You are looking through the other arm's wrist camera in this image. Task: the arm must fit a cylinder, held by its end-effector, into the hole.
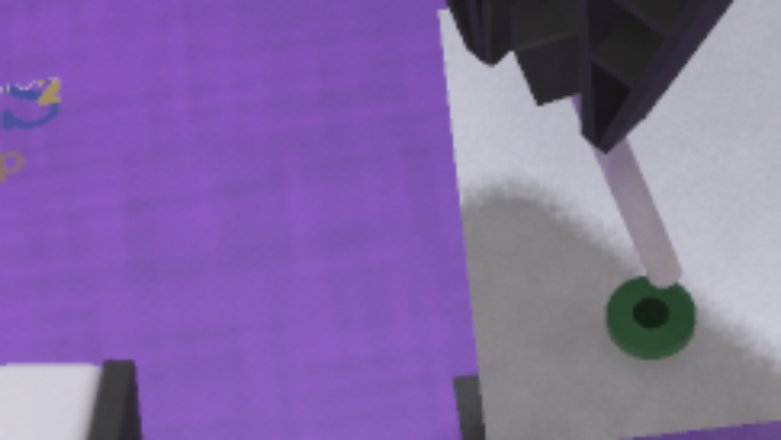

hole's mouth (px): (651, 313)
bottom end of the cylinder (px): (665, 274)
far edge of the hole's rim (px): (650, 297)
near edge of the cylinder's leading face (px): (664, 287)
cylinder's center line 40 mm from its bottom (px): (572, 57)
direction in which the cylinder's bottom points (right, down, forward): [0.33, 0.74, 0.59]
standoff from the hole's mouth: 5 mm
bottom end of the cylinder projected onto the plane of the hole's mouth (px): (666, 296)
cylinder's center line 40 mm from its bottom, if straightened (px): (664, 97)

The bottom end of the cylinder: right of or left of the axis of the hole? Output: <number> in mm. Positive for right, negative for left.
2

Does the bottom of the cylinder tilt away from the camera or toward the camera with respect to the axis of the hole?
toward

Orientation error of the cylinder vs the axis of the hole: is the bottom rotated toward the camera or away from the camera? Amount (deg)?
toward, 13°

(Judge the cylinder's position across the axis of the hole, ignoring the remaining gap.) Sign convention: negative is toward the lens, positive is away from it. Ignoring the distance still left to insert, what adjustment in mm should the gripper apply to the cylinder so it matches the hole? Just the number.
-3

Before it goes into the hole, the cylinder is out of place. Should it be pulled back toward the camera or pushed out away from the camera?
Pulled back

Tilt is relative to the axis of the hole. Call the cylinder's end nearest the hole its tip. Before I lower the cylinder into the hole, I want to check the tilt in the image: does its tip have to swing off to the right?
No

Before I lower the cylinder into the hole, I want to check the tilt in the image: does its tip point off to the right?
Yes
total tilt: 21°
